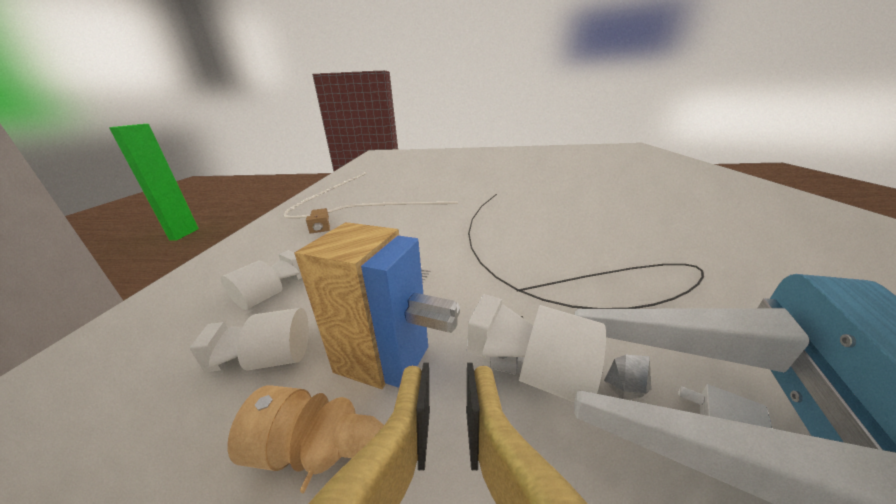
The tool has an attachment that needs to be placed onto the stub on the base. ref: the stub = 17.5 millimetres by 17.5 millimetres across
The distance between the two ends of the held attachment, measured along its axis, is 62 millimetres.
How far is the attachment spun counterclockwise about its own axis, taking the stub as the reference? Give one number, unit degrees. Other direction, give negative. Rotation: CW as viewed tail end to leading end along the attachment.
+5.1

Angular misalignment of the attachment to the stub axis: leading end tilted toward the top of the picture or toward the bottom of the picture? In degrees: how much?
Up, 6.0°

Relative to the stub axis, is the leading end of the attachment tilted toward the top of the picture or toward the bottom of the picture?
Up
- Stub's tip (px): (456, 317)
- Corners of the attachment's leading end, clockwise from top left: (483, 292), (481, 322), (466, 352), (467, 322)
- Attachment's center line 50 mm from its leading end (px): (570, 354)
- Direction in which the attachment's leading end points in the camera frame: [-0.91, -0.24, 0.35]
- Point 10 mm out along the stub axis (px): (473, 321)
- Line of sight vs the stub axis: 74.6°
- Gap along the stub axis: 11.2 mm
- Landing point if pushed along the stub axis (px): (456, 317)
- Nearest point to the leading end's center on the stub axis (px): (475, 322)
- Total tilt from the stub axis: 6.0°
